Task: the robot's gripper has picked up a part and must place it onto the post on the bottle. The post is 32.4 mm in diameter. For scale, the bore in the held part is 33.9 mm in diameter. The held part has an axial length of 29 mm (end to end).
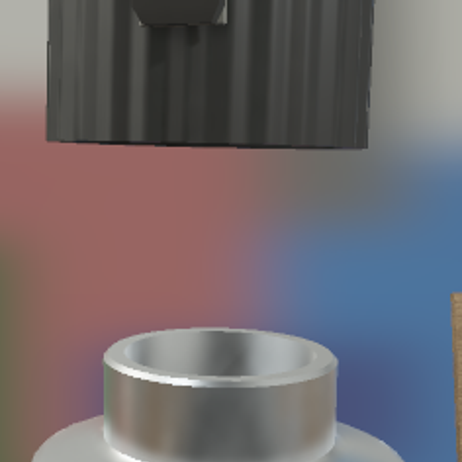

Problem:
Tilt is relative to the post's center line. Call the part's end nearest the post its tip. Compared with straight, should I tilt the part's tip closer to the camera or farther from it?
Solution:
Farther from the camera.

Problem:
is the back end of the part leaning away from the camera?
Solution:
yes

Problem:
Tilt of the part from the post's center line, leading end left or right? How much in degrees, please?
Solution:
left, 1°

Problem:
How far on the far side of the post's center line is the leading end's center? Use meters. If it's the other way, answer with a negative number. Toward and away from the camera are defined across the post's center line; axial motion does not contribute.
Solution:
-0.0098

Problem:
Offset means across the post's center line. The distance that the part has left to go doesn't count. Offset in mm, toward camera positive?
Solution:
9.8 mm
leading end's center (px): [205, 145]
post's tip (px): [219, 351]
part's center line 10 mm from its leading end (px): [207, 64]
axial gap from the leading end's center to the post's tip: 0.0288 m
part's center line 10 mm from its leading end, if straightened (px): [206, 64]
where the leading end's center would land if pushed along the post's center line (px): [202, 369]
